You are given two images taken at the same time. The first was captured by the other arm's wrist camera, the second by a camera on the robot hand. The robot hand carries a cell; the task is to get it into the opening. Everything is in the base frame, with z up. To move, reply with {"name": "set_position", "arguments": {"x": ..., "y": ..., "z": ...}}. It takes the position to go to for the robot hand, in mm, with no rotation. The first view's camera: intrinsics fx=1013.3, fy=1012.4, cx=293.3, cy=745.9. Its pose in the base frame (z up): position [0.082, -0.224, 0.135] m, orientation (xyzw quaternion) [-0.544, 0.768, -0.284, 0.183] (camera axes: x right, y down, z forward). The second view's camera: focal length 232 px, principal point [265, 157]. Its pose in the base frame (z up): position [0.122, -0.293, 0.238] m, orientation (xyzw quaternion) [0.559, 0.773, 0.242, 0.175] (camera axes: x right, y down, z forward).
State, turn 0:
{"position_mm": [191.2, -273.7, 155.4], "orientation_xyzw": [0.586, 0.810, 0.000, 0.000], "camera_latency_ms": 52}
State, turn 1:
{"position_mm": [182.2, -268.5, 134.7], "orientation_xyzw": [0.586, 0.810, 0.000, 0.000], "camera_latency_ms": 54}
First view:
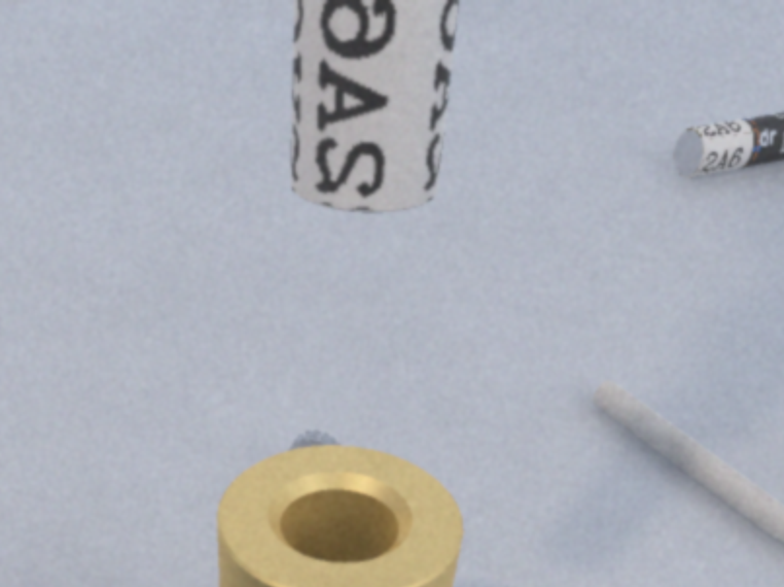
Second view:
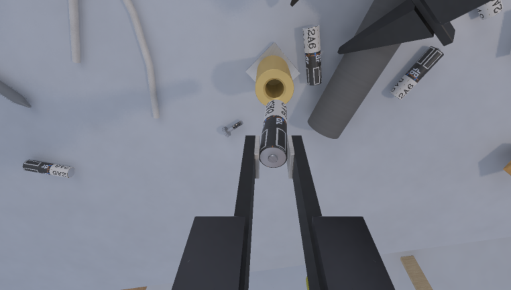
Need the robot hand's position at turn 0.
[191.2, -273.7, 155.4]
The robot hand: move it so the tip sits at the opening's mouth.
{"name": "set_position", "arguments": {"x": 181.7, "y": -268.4, "z": 96.1}}
